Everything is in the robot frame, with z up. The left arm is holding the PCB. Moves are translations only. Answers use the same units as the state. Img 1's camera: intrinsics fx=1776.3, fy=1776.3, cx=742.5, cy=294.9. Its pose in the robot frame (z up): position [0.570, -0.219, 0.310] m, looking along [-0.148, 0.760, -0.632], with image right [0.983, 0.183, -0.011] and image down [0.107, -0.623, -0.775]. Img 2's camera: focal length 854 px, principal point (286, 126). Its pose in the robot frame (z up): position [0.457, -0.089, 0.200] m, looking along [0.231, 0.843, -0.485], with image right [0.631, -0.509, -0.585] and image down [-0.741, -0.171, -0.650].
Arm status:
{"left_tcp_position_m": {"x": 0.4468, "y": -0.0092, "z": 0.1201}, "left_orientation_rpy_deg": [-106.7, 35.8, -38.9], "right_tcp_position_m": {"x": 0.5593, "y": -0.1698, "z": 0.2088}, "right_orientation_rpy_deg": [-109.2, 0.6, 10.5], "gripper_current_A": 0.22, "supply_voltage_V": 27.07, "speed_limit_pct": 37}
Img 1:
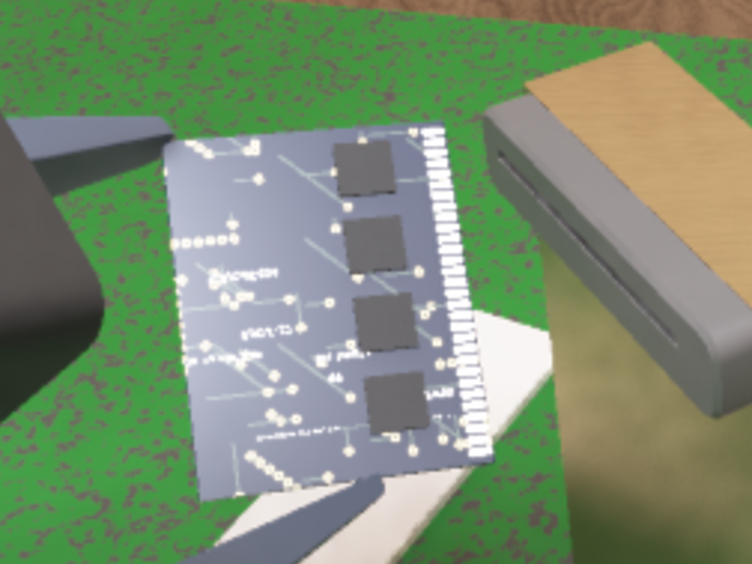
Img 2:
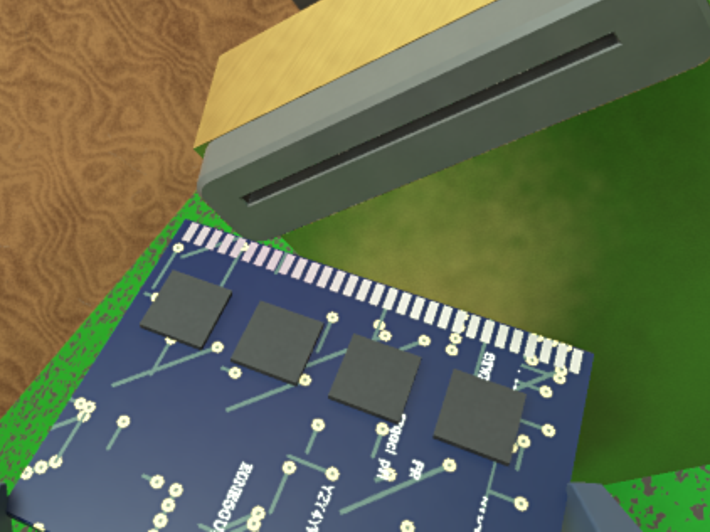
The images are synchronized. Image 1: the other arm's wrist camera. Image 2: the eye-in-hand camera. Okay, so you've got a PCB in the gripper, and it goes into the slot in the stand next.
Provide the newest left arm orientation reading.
[-106.7, 35.8, -38.9]

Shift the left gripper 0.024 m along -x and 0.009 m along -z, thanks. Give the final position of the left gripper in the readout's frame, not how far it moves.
{"x": 0.4228, "y": -0.0092, "z": 0.1111}
